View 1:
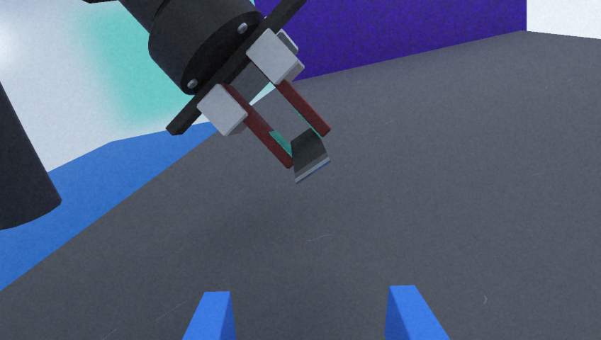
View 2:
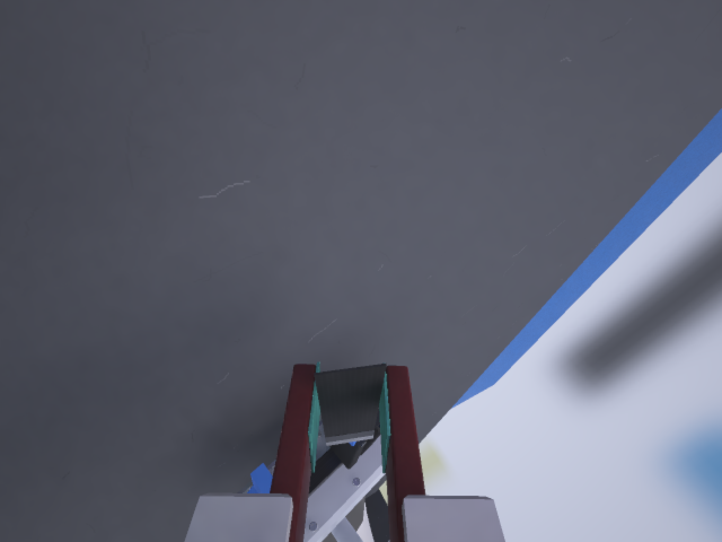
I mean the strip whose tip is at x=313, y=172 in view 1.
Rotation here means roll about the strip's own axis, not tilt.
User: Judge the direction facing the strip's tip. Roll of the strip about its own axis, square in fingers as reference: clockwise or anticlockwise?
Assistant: clockwise
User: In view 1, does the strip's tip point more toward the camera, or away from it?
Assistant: toward
